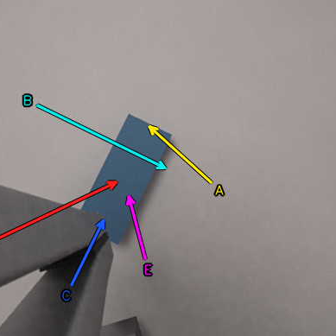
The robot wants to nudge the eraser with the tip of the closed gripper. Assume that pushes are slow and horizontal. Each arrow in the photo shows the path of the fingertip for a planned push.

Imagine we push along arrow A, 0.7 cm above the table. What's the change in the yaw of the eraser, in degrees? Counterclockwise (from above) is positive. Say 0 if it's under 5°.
29
